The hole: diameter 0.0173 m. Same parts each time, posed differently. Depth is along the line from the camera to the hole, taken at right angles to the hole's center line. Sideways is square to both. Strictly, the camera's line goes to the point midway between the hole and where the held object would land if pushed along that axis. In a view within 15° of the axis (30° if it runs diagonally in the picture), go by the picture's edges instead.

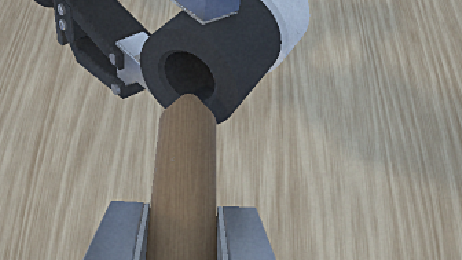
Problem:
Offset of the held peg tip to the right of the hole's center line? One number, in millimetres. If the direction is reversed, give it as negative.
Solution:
+4.9
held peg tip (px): (189, 101)
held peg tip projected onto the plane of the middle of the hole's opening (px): (201, 89)
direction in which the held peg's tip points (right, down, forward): [-0.02, -0.74, 0.67]

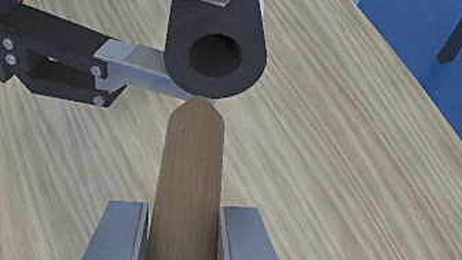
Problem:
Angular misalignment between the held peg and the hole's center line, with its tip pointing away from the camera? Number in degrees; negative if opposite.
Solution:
+1
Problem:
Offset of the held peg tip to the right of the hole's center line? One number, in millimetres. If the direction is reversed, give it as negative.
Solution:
-4.7
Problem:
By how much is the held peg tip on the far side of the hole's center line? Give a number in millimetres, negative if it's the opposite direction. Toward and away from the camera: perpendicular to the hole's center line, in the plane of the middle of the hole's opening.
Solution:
-2.3
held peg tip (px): (198, 103)
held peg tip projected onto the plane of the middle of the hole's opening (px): (200, 52)
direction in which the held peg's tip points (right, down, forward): [0.03, -0.73, 0.68]

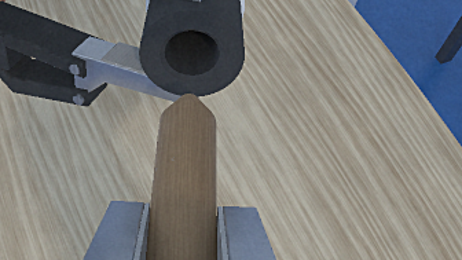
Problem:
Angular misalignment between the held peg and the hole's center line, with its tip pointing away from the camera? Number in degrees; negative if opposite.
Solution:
0
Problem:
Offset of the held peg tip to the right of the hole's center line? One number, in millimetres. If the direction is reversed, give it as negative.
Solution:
0.0
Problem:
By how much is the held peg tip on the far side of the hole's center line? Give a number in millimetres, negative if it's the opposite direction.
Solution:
0.0
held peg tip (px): (189, 101)
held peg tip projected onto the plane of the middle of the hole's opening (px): (191, 56)
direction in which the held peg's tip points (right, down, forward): [-0.02, -0.74, 0.67]

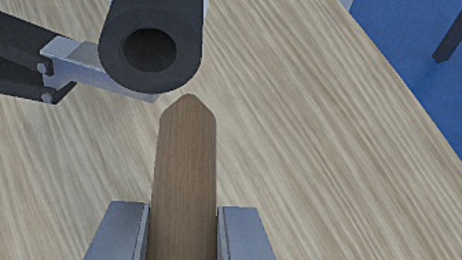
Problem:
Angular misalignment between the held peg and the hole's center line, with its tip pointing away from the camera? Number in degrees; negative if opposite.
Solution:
0
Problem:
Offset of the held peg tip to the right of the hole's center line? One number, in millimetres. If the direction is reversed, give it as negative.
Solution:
+13.3
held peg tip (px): (189, 101)
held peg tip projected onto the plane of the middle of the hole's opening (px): (191, 54)
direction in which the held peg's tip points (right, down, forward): [-0.02, -0.74, 0.67]

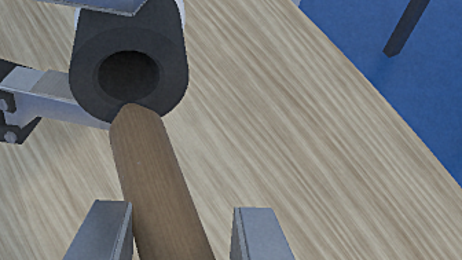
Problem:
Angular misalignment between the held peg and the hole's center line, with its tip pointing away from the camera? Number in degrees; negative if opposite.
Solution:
+3
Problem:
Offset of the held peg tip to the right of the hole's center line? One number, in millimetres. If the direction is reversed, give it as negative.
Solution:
+0.5
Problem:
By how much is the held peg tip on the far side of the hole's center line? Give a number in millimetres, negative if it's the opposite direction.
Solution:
+9.6
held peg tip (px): (130, 111)
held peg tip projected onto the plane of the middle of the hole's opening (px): (130, 106)
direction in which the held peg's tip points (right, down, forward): [-0.32, -0.67, 0.67]

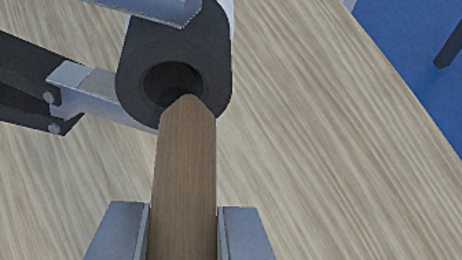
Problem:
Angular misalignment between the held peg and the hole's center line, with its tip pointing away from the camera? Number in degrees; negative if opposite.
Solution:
0
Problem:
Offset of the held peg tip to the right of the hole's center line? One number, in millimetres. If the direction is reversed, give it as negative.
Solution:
+4.7
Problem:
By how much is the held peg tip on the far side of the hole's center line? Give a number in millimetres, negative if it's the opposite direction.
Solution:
+2.4
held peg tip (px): (188, 102)
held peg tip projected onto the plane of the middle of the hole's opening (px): (189, 96)
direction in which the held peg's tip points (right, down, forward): [-0.02, -0.74, 0.68]

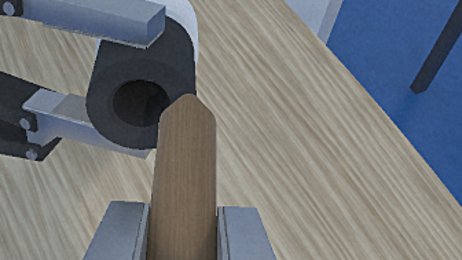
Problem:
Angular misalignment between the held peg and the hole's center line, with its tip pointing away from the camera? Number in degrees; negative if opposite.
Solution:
-5
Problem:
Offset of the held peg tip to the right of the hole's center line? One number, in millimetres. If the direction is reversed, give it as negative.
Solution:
+13.8
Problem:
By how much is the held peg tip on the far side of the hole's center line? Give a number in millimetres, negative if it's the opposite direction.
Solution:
-6.6
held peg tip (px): (189, 101)
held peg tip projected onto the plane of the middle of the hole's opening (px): (188, 89)
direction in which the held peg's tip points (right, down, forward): [-0.02, -0.74, 0.67]
